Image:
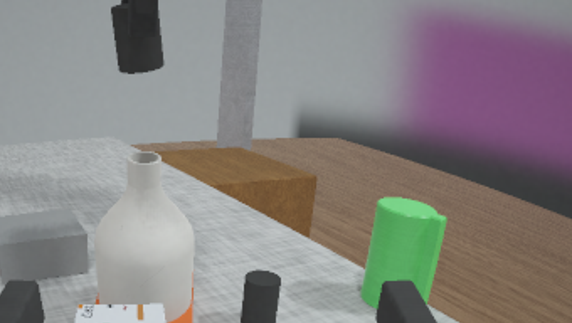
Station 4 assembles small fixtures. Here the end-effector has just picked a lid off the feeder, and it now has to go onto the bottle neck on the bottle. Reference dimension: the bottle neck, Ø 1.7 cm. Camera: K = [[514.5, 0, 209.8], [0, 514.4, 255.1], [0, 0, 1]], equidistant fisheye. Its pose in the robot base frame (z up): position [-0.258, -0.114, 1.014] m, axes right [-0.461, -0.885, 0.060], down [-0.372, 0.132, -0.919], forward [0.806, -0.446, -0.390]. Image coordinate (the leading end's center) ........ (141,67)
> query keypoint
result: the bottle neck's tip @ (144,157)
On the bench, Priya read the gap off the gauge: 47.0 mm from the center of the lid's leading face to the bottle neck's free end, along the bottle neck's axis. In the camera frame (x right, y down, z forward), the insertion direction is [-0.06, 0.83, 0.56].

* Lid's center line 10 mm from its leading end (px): (139,46)
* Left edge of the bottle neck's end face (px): (127,157)
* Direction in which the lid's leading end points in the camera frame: [0.07, 0.82, 0.57]
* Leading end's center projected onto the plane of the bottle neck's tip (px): (140,162)
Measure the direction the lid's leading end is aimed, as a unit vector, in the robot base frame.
[0.13, -0.21, -0.97]
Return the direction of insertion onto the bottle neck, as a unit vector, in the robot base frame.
[0.17, -0.08, -0.98]
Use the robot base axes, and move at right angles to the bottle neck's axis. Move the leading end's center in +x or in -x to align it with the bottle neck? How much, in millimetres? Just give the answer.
+x, 4.6 mm
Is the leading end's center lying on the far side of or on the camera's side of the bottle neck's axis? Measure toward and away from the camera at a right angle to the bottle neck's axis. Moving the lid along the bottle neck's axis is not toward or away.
Camera's side
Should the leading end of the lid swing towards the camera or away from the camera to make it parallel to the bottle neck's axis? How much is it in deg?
0 degrees
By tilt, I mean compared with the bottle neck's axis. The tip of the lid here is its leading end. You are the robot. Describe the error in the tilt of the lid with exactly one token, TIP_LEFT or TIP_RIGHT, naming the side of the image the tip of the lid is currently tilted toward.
TIP_RIGHT
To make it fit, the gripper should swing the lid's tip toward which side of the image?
Left
